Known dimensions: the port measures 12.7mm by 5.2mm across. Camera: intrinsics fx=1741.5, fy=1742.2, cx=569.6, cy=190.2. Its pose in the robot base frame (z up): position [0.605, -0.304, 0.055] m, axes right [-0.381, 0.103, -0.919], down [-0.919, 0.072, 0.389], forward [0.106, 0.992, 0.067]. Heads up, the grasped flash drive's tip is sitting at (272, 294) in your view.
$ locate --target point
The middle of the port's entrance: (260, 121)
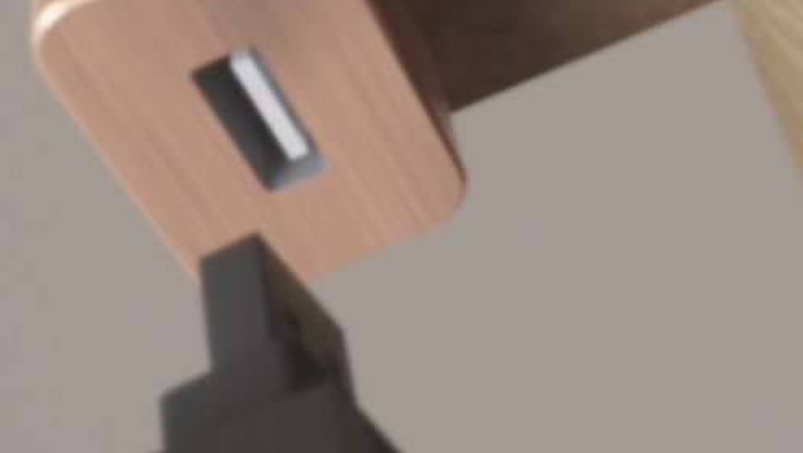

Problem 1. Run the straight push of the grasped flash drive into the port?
Not yet. Tilt the grasped flash drive's tail end 4° toward the camera, pivoting on its leading end. Roll it 4° clockwise, as seen from its tail end. Shift the grasped flash drive 0.0007 m right and 0.0027 m toward the camera. Then push it straight in.
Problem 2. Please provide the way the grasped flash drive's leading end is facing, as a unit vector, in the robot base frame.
[0.78, 0.62, 0.00]
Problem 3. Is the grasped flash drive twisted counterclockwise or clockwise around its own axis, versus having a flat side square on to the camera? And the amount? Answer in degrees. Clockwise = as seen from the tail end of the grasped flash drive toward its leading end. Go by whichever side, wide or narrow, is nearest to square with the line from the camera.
Counterclockwise, 24°
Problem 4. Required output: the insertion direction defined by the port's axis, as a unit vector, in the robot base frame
[0.74, 0.68, 0.00]
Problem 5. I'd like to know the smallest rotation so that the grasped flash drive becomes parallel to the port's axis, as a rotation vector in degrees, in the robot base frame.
[0, 0, 4]
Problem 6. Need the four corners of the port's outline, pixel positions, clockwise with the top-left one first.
(186, 72), (253, 42), (330, 167), (267, 194)
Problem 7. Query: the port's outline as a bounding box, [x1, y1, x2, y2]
[186, 42, 330, 194]
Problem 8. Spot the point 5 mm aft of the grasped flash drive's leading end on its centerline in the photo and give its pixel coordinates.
(281, 350)
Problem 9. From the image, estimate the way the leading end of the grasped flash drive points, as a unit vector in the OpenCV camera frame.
[-0.23, -0.68, 0.70]
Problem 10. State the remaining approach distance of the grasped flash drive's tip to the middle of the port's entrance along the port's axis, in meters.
0.0155 m
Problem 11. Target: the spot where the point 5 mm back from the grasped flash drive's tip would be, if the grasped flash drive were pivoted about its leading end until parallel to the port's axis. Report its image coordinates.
(279, 346)
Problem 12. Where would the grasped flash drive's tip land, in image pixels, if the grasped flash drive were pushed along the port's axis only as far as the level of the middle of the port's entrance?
(255, 151)
